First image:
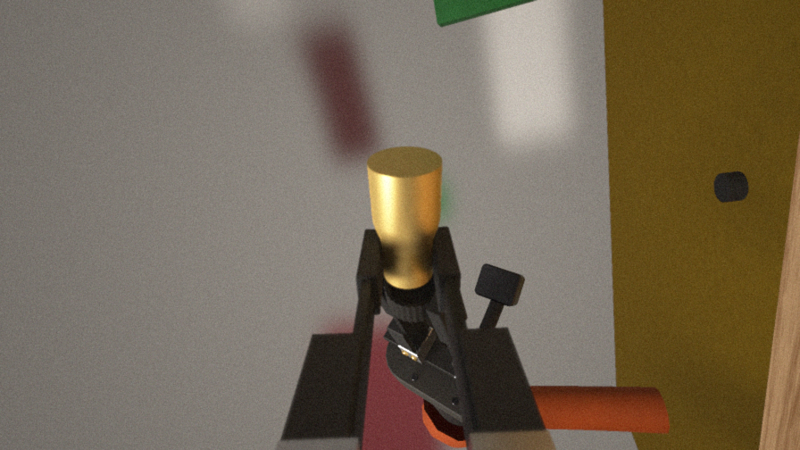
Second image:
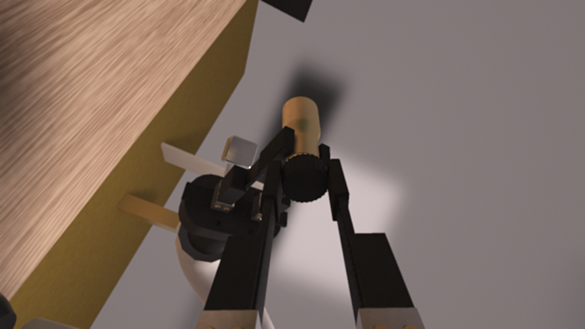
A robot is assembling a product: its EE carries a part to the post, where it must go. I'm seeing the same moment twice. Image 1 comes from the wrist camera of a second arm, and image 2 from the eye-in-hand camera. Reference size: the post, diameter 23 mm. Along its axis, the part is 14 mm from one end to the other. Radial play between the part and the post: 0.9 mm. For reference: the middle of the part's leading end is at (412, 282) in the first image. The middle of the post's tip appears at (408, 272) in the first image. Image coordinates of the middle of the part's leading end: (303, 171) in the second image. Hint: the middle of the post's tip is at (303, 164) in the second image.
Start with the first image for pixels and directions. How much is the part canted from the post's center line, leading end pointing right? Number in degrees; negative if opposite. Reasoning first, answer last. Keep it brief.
Leading end at (412, 282)
10 mm back along its center line: (413, 293)
If it were straight, that would be at (412, 296)
The difference has a component of 1.1 px right
At about 1.94 px/mm, that's 1.1 / 1.94 = 0.6 mm
Its tail end leans asin(0.6 / 10) = 3° that way, so its leading end points left
=> -3
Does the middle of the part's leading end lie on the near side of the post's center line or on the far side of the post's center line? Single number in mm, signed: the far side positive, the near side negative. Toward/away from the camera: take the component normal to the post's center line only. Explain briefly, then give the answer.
The first image: leading end at (412, 282), post at (408, 272)
The second image: leading end at (303, 171), post at (303, 164)
Let g be the gap along the axis, d the offset away from the first image's camera, and s the offset to the right in the first image
s ≈ 2.0 mm
In the first image it looks 4.9 mm out along the axis: 0.74 g - 0.67 d + 0.01 s = 4.9
In the second image it looks 0.0 mm across the axis (right is positive): 0.59 d - 0.81 s = 0.0
Solving: g = 9.1 mm, d = 2.7 mm
=> 2.7
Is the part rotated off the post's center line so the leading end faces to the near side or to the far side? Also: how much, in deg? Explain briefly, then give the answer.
Leading end at (412, 282)
10 mm back along its center line: (413, 293)
If it were straight, that would be at (412, 296)
The difference has a component of 2.7 px to the far side
At about 1.42 px/mm, that's 2.7 / 1.42 = 1.9 mm
Its tail end leans asin(1.9 / 10) = 11° that way, so its leading end points to the near side
=> near side, 11°
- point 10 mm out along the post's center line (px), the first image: (408, 287)
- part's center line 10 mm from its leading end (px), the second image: (305, 181)
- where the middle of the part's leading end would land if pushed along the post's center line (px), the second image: (303, 161)
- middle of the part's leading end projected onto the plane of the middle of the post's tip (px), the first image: (412, 268)
